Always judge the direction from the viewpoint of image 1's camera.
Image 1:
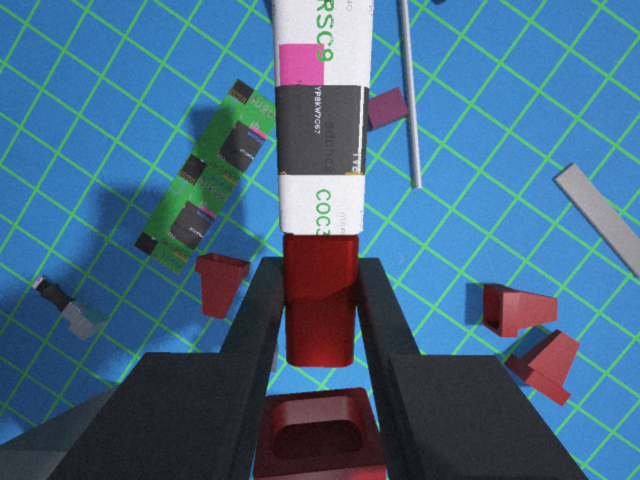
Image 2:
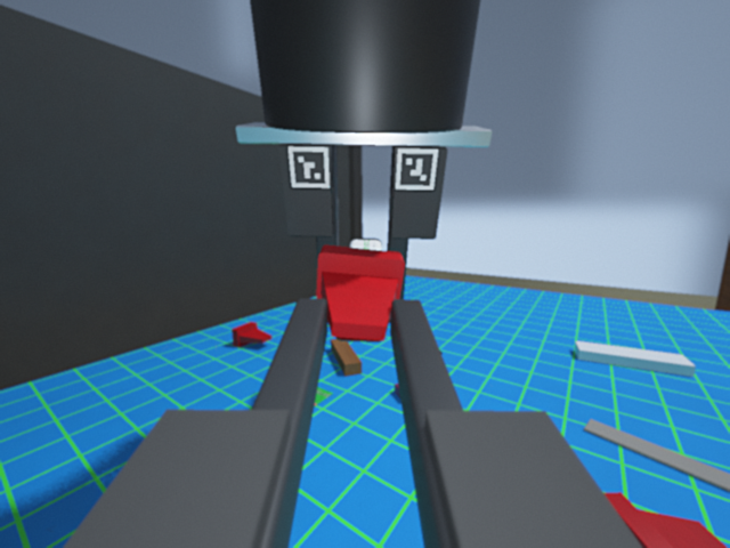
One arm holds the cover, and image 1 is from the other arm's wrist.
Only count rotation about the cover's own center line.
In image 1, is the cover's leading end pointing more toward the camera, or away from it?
toward
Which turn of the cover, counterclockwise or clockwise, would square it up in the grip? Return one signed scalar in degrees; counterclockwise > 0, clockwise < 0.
-5
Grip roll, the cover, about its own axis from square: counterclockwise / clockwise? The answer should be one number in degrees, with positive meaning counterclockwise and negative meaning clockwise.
5
